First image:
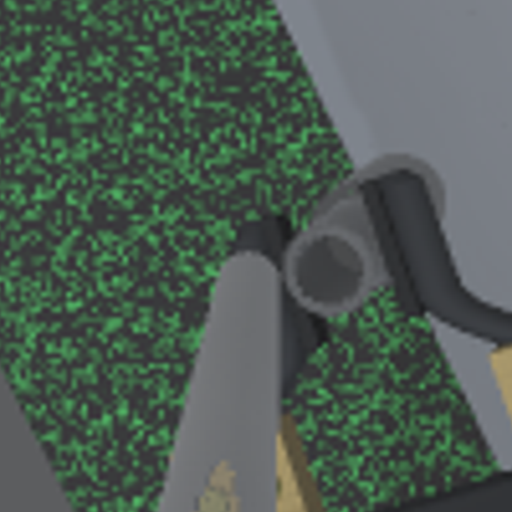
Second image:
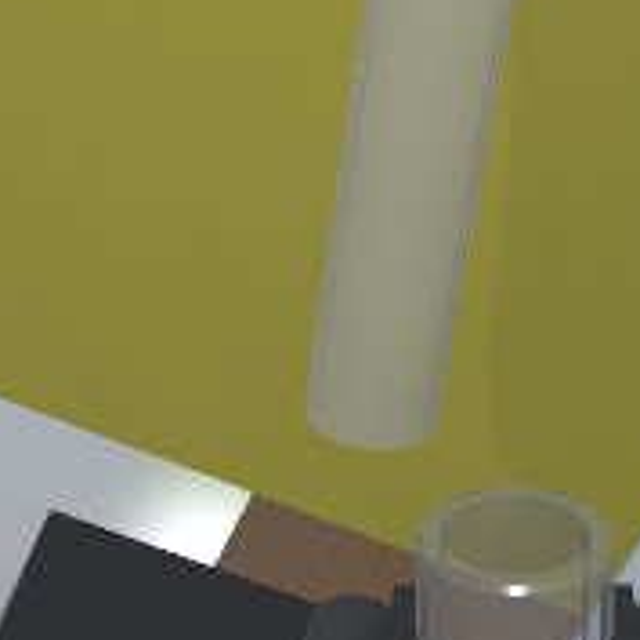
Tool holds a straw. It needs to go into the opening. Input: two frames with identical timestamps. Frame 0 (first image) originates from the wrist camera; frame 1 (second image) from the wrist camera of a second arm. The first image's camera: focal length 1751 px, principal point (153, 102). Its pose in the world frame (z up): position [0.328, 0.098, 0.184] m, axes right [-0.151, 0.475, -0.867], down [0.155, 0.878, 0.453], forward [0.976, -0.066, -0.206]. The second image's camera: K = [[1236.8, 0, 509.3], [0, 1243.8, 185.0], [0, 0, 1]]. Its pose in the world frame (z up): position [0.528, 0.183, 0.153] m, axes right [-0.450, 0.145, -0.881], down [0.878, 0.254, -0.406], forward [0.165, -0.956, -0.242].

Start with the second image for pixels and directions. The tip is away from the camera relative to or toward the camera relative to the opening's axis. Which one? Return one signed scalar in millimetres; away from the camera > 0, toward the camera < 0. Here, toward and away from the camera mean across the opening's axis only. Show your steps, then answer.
The second image: tip at (370, 415), opening at (515, 532)
The first image: tip at (248, 283), opening at (328, 270)
Let g be the gap along the axis, d the offset away from the second image's camera, and s the offset to the right in the second image
s ≈ -9.2 mm
In the second image it looks 7.1 mm out along the axis: 0.86 g + 0.51 d + 0.03 s = 7.1
In the first image it looks -6.3 mm across the axis (right is positive): -0.93 d + 0.38 s = -6.3
Solving: g = 6.8 mm, d = 3.0 mm
Final answer: +3.0
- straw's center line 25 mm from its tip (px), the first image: (244, 315)
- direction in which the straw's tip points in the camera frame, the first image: [0.07, -0.05, 1.00]
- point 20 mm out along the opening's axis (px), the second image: (518, 230)
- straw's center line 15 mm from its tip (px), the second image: (407, 196)
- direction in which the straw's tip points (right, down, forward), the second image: [-0.18, 0.94, 0.30]
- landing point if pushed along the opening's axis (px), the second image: (372, 511)
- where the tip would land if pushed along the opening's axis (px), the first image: (258, 275)
